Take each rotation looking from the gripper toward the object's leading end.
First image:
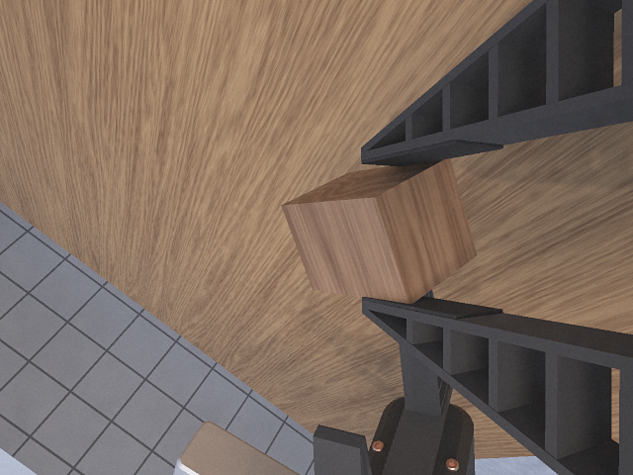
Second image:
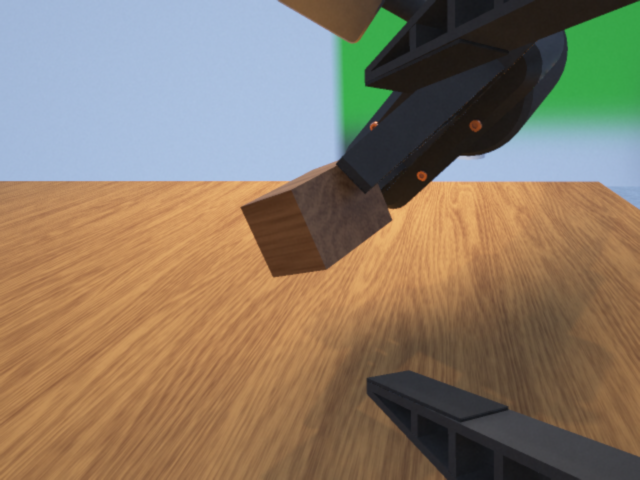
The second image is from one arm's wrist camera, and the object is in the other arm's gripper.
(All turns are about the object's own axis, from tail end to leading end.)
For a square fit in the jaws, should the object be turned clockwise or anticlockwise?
clockwise
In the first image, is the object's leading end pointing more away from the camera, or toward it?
away
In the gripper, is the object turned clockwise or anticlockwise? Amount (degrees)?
anticlockwise, 24°
